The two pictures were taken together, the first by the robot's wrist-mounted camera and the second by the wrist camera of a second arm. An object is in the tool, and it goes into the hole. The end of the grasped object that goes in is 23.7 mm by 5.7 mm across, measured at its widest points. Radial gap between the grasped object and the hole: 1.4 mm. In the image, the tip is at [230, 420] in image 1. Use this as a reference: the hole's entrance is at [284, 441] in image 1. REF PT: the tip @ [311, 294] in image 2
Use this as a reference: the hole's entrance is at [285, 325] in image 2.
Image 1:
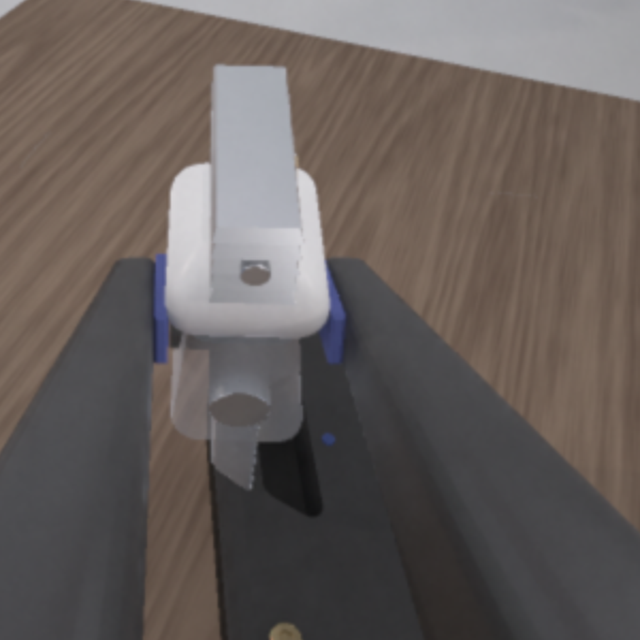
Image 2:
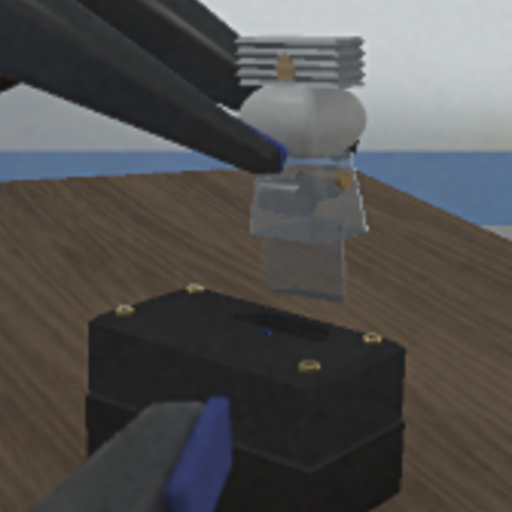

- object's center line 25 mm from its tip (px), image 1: [238, 321]
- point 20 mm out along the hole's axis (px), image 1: [294, 356]
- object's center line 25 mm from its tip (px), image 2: [306, 186]
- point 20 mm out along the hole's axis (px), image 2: [288, 238]
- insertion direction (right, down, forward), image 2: [-0.07, 0.96, 0.27]
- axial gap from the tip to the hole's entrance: 5 mm
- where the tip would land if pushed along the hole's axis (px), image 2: [310, 316]
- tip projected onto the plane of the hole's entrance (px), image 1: [229, 441]
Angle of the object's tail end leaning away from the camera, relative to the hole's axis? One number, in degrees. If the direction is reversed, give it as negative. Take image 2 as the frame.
+3.9
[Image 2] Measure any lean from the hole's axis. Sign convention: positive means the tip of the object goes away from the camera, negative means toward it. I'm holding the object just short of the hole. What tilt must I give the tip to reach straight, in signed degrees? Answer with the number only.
3.9
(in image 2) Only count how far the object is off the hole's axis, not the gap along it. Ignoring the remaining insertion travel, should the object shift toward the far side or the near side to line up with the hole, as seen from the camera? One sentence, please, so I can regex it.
It should shift toward the near side.
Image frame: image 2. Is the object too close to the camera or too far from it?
Too far
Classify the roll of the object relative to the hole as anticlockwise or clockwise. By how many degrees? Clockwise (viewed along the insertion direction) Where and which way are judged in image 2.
clockwise, 3.9 deg
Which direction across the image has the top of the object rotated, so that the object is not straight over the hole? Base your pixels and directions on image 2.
Left
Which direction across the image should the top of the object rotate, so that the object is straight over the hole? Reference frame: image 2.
Right
